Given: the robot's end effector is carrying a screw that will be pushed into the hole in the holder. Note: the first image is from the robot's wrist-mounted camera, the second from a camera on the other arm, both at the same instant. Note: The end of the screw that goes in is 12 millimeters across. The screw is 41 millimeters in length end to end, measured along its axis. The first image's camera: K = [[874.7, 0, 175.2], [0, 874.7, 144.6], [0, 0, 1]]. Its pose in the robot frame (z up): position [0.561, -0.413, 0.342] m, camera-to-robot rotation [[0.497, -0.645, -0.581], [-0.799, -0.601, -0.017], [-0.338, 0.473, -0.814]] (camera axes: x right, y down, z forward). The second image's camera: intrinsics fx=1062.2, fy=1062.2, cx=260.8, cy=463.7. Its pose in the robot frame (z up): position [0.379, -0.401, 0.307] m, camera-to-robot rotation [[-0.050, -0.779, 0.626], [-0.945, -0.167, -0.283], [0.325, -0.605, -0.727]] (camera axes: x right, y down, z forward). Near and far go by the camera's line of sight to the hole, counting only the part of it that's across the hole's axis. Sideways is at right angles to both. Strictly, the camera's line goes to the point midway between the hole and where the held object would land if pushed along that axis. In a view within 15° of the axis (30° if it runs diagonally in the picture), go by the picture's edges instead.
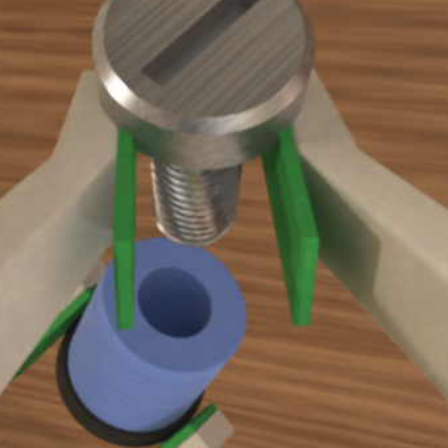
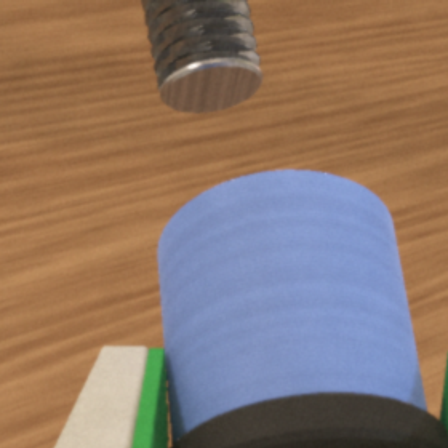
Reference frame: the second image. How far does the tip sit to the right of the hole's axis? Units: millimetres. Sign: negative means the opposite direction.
-5
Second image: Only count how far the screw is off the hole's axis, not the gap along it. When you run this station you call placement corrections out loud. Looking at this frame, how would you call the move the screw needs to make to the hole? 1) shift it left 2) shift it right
2
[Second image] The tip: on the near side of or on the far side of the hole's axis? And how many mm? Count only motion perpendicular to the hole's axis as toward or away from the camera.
near side, 1 mm
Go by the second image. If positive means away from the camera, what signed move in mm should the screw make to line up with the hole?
+1 mm
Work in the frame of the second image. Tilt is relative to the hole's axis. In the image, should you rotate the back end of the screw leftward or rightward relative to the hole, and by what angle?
Rightward, 4°
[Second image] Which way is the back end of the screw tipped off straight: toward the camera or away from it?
The back end is tipped toward the camera.
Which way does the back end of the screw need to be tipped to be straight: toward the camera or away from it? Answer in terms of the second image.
The back end needs to be tipped away from the camera.
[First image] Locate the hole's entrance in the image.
(175, 301)
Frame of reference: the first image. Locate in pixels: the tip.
(194, 210)
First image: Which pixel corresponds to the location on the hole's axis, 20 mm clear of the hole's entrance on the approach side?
(217, 235)
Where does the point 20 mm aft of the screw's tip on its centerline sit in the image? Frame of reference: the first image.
(198, 138)
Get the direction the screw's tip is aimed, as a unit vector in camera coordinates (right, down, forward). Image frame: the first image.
[-0.01, 0.50, 0.86]
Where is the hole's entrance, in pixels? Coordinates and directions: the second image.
(275, 245)
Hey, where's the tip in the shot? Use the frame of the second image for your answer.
(212, 90)
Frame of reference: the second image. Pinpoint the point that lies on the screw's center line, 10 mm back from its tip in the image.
(195, 5)
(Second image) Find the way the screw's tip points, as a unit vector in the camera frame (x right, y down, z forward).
[0.18, 0.98, -0.09]
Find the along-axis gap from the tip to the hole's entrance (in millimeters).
21 mm
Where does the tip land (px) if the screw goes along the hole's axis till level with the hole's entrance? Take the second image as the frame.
(228, 246)
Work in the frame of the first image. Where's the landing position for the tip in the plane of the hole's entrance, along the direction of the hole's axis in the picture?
(153, 280)
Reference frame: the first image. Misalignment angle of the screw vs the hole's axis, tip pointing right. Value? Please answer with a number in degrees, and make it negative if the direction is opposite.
11
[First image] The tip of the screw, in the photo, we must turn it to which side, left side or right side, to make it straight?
left
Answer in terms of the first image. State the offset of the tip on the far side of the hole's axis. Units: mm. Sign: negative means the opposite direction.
1
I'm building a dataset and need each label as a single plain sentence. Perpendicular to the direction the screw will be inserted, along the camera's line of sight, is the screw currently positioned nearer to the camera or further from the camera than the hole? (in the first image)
It is positioned further from the camera.
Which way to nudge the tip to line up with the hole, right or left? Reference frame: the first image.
right
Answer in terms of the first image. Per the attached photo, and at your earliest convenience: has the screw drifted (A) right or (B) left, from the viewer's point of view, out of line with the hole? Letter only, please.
B
